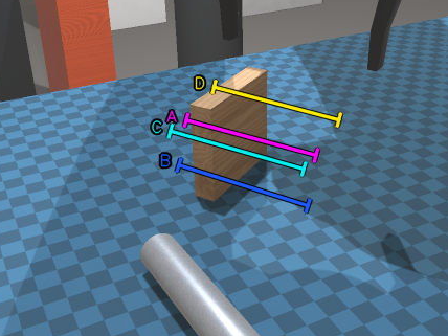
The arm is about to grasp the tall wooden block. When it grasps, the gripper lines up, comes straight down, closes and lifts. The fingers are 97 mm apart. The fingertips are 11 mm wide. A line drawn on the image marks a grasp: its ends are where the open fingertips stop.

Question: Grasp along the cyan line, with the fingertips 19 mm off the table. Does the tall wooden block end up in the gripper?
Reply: Yes
